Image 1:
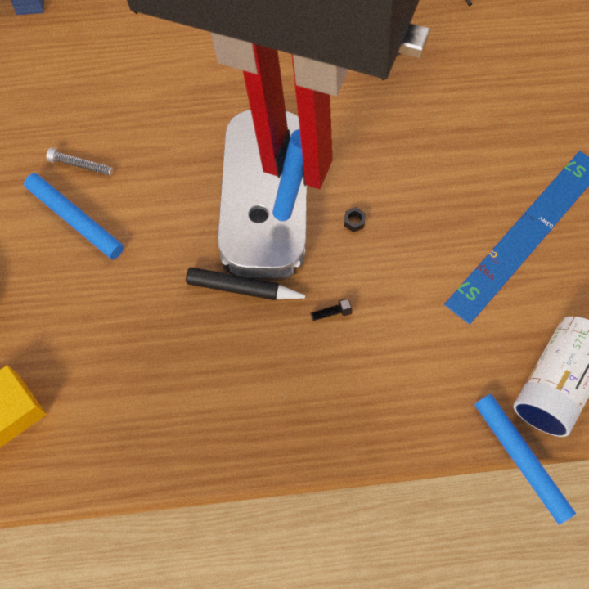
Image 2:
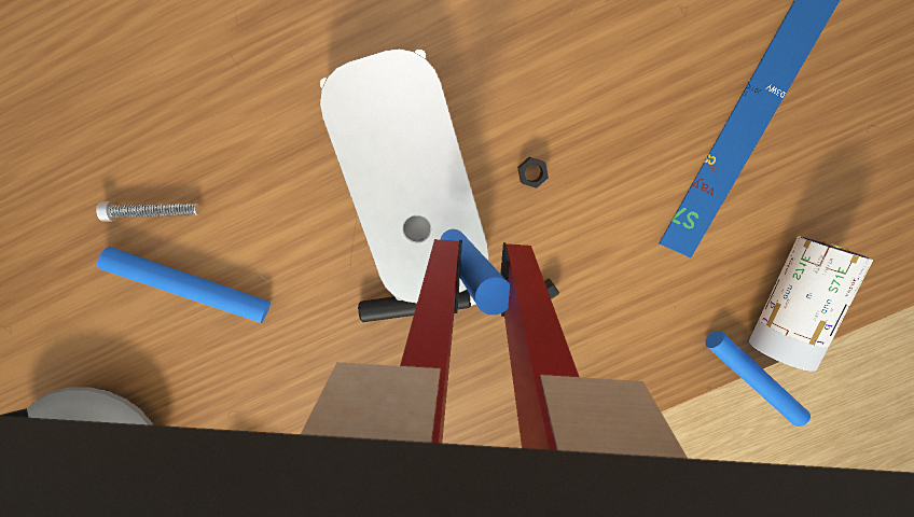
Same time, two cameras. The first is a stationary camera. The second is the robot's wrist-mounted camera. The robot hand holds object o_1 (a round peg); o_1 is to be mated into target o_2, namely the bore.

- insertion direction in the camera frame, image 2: [-0.06, -0.29, 0.96]
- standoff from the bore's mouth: 15.0 mm
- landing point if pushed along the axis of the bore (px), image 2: [451, 233]
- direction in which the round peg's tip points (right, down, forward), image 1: [-0.14, 0.38, 0.91]
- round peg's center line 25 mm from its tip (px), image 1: [287, 191]
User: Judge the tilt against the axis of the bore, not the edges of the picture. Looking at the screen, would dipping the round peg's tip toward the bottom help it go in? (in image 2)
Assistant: No
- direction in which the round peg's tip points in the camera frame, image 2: [-0.18, -0.24, 0.95]
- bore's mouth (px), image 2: [416, 229]
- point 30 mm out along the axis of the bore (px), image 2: [414, 245]
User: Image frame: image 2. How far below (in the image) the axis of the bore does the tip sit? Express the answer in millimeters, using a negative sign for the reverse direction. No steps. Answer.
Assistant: 2.5
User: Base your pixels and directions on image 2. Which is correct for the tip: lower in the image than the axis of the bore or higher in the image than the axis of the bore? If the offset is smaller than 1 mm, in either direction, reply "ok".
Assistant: lower
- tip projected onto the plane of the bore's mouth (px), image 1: [282, 224]
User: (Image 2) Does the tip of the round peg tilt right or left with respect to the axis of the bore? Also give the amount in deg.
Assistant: 7° left
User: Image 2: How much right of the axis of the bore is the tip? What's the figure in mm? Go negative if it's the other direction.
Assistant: 15.9
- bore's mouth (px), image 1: [258, 213]
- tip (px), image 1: [282, 212]
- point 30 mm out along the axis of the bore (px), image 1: [257, 188]
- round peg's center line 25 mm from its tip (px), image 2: [462, 255]
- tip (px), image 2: [452, 242]
